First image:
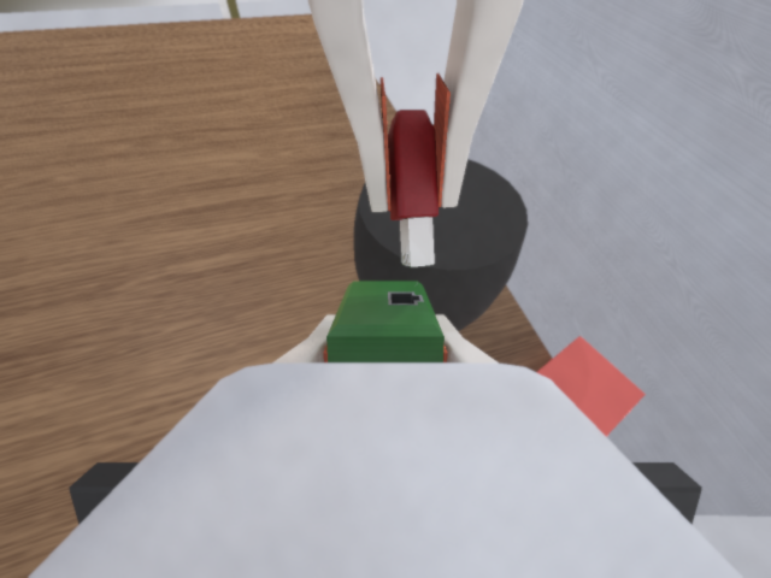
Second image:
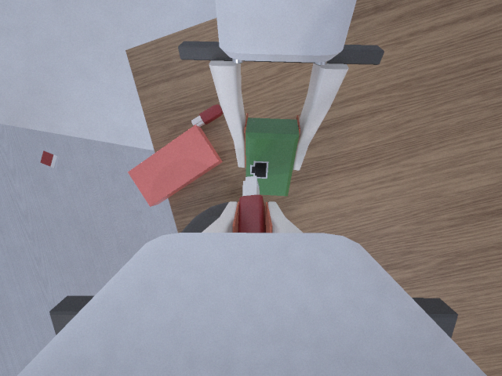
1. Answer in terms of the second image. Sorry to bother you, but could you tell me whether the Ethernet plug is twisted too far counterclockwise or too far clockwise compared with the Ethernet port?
Counterclockwise
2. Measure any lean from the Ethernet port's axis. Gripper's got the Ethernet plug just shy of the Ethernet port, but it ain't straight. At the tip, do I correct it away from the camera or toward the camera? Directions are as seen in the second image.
Away
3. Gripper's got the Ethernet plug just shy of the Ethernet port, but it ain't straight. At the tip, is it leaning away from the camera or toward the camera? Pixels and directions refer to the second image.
Toward
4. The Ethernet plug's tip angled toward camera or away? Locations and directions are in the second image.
toward
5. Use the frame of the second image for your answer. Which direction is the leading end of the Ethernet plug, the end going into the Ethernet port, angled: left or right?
left
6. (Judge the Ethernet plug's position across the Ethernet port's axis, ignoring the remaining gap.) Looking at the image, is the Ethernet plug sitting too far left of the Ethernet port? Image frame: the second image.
Yes
